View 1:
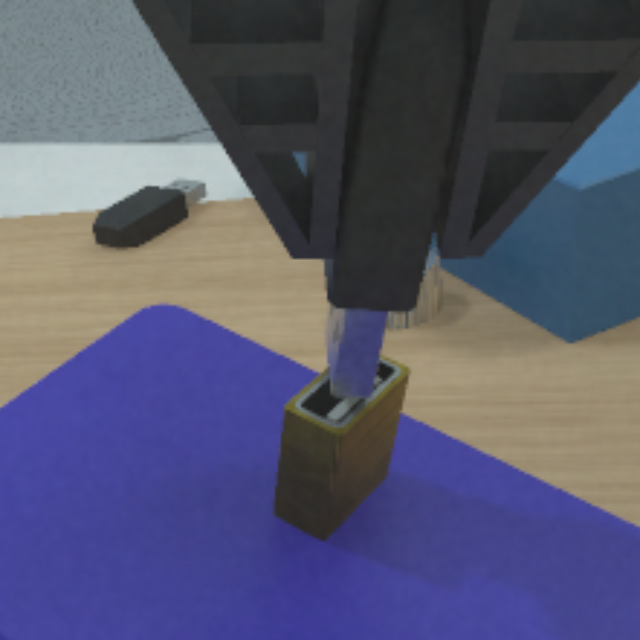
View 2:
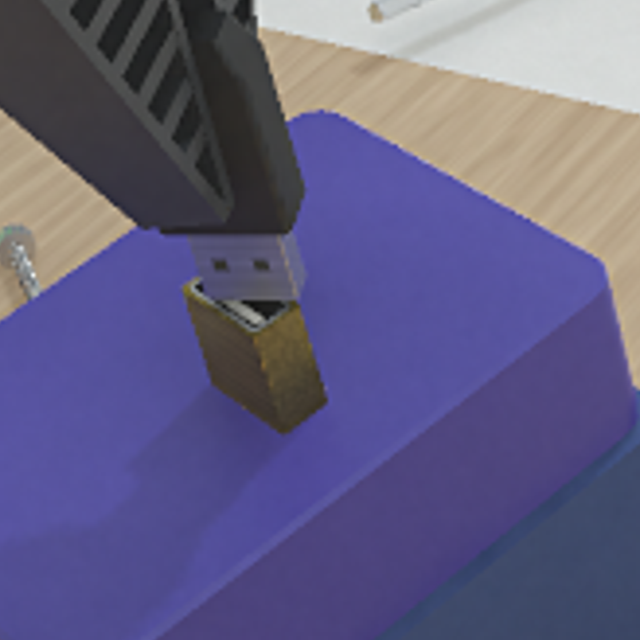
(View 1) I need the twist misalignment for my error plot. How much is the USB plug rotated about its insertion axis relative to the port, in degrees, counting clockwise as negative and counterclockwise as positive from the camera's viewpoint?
36.3°
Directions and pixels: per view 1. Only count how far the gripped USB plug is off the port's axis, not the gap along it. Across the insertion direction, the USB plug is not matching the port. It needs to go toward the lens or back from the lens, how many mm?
Toward the lens, 2.4 mm.
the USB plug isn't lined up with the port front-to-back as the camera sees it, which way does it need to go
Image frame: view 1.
forward, toward the camera
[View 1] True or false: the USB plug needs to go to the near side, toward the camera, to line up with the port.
True
